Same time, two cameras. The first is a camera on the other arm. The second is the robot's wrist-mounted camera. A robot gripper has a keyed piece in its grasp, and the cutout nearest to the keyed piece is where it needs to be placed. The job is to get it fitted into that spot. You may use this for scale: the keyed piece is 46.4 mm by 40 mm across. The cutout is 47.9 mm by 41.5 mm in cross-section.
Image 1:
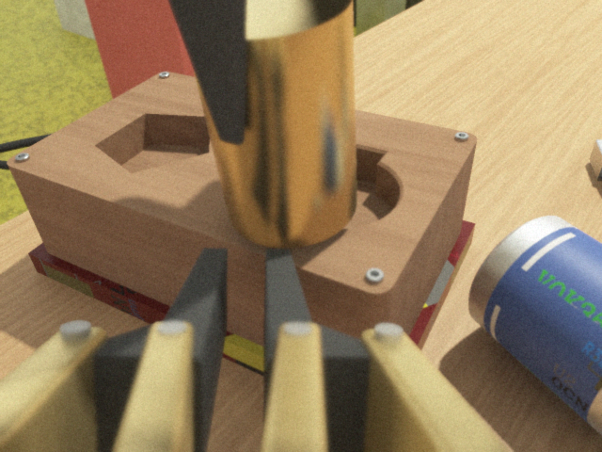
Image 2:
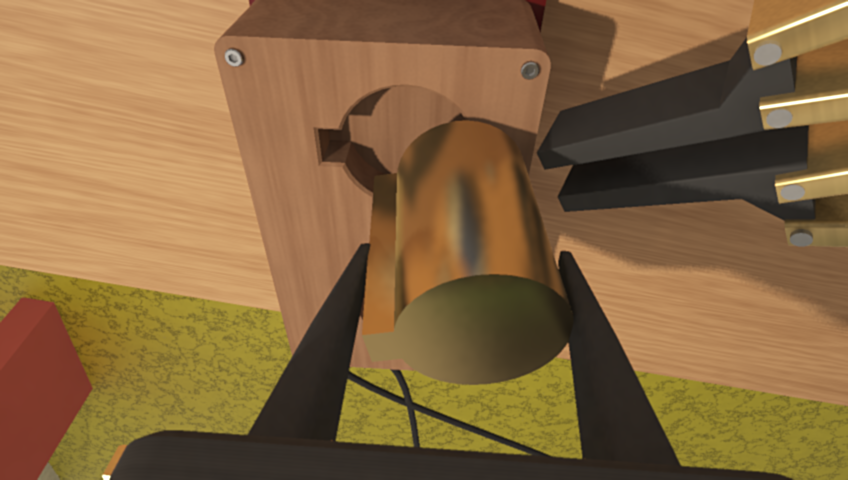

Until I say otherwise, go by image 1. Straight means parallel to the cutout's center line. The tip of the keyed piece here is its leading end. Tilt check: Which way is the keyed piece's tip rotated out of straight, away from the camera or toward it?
The tip is rotated 4° away from the camera.

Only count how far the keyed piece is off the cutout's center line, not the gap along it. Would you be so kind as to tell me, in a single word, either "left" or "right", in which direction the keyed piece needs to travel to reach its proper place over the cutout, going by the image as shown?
right

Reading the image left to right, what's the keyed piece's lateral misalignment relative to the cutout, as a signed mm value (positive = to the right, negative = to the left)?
-14.2 mm

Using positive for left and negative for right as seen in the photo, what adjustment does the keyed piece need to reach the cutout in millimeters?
-14.2 mm

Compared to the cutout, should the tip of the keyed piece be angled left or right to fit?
Left.

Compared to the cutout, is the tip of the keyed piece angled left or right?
Right.

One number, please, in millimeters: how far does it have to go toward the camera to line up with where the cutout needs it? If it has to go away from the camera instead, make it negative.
-11.8 mm

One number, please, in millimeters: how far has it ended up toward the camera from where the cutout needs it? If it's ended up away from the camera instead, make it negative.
+11.8 mm

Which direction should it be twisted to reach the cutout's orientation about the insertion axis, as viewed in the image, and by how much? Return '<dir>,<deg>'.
clockwise,10

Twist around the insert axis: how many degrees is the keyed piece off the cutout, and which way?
10°, counterclockwise
